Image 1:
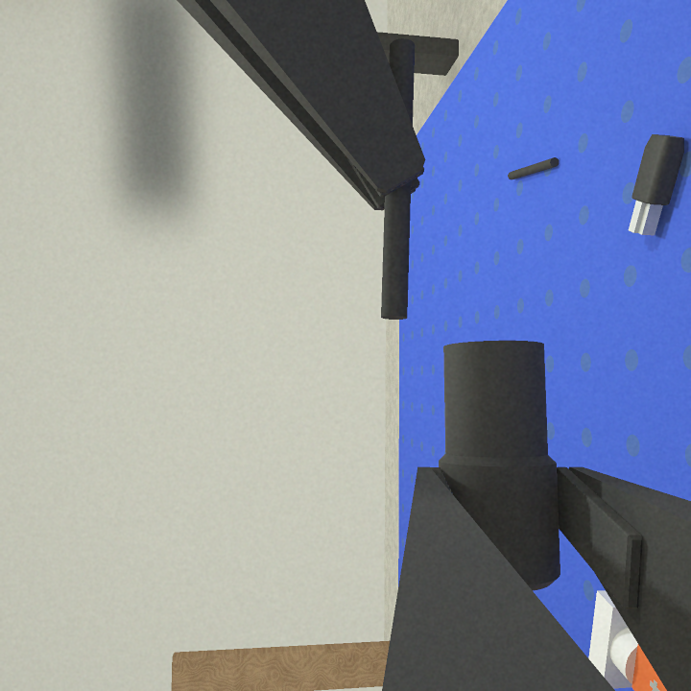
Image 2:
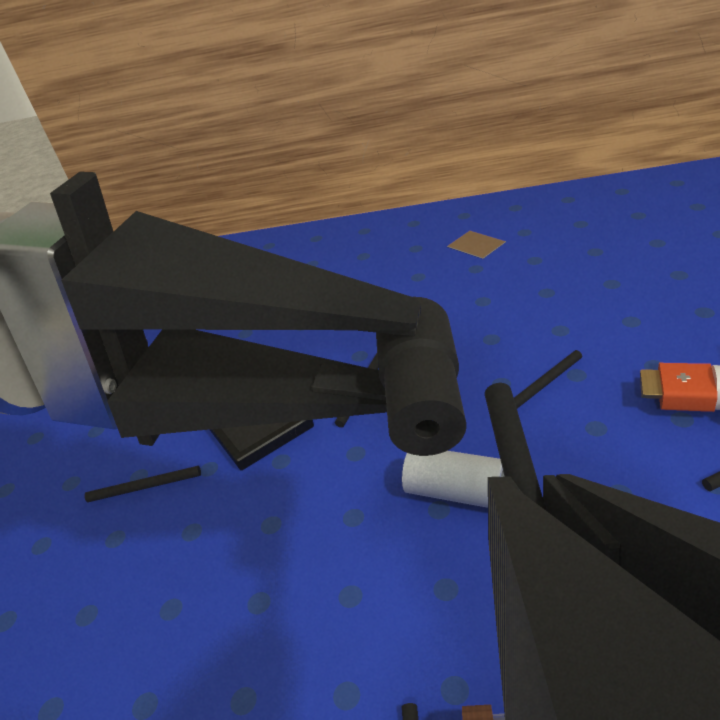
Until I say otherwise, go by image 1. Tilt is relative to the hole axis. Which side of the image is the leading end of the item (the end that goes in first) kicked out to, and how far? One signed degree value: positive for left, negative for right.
2°
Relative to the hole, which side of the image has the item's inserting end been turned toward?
Left
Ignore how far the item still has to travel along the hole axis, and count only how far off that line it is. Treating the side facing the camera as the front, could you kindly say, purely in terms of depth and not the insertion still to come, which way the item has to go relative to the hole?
Toward the front
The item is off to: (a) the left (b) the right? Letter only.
a
